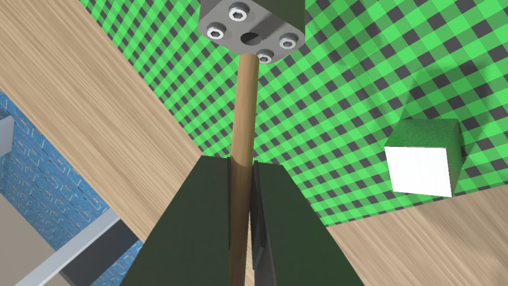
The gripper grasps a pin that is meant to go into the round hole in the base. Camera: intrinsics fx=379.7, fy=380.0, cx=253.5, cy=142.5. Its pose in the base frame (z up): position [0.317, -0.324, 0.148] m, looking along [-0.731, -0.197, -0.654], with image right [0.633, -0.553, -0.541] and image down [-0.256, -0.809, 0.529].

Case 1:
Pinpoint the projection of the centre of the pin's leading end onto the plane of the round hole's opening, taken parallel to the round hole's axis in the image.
(250, 40)
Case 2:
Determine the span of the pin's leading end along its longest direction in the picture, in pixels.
21
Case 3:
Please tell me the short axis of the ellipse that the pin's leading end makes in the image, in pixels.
12
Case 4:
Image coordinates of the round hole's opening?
(250, 39)
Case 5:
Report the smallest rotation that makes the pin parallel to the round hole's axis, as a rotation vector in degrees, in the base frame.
[1, 0, 0]
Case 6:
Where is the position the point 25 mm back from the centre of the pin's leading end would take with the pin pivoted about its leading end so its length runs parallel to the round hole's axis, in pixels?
(244, 137)
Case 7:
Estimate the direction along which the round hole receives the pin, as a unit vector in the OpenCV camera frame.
[0.05, -0.93, 0.37]
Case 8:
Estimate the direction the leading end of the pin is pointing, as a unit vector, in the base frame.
[0.01, 0.64, -0.77]
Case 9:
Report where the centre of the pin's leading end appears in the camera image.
(249, 59)
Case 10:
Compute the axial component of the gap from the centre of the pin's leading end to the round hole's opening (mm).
6.7
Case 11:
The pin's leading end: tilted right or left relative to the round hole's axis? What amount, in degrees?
1° right
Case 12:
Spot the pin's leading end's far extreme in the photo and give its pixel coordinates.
(248, 65)
